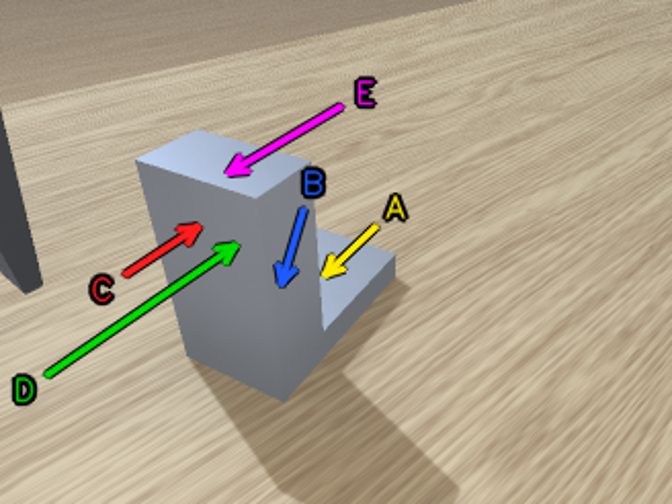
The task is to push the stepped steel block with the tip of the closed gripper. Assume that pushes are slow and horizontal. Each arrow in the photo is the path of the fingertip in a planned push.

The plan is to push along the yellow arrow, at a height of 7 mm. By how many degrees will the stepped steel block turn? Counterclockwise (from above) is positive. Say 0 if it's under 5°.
0
